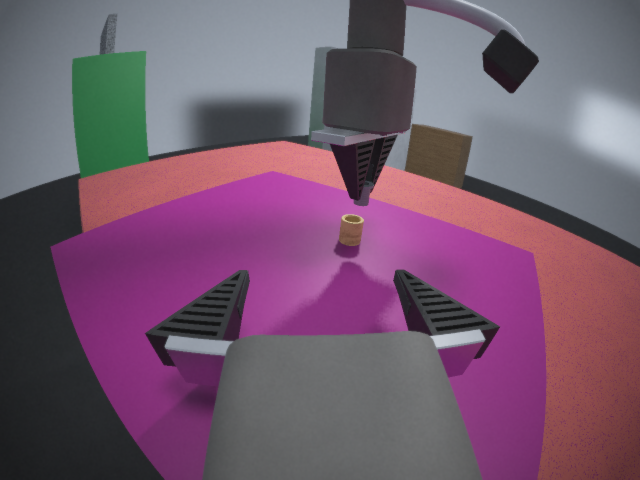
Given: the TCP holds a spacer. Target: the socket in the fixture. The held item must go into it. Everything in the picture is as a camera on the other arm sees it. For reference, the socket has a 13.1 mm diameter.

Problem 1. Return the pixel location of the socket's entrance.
[352, 218]

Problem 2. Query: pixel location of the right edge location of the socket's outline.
[360, 219]

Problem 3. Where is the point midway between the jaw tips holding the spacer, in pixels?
[361, 195]

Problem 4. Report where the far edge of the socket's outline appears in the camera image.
[353, 215]

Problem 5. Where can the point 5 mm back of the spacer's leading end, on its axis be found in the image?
[361, 197]

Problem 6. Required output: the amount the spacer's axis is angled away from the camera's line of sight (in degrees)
68°

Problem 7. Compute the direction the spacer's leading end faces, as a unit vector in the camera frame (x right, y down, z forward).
[-0.05, 0.87, 0.48]

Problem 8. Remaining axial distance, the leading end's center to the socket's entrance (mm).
15.7 mm

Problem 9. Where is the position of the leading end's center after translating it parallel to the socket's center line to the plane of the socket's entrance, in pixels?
[358, 220]
